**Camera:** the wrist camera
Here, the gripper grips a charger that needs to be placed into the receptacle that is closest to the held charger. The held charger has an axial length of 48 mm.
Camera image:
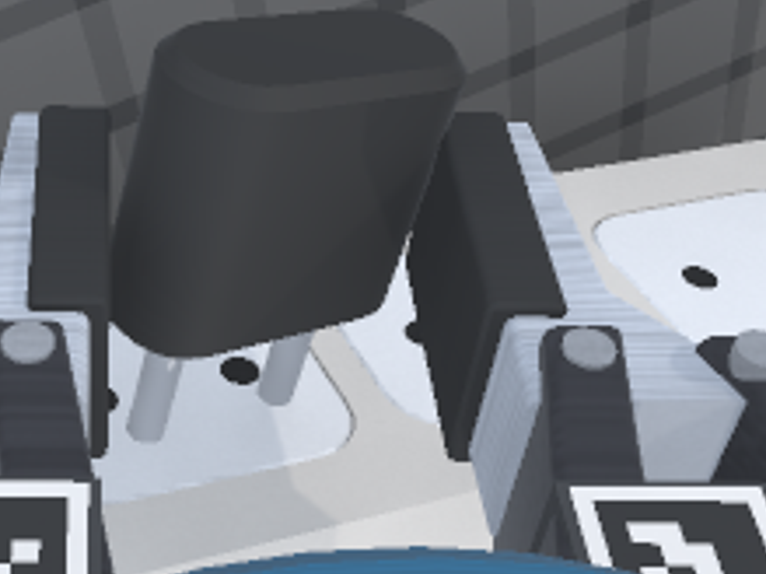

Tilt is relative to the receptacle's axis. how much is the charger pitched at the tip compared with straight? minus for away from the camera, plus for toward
+6°

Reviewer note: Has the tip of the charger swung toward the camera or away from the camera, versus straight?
The tip has swung 6° toward the camera.

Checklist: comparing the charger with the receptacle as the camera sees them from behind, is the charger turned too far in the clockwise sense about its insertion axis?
No

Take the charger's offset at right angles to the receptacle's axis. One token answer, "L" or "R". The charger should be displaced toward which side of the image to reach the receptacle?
L

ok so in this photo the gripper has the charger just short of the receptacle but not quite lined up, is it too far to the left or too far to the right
too far to the right

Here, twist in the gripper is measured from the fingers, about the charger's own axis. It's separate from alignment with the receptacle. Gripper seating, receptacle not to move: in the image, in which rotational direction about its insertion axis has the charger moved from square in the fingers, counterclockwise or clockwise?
Counterclockwise

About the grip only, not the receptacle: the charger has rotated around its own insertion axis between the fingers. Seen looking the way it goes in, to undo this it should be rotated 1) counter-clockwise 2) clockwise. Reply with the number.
2

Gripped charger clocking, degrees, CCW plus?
+32°

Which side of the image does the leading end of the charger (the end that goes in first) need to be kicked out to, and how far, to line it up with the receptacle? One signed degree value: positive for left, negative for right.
-5°

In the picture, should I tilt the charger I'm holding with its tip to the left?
No

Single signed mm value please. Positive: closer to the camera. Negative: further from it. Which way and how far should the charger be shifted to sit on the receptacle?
-7.6
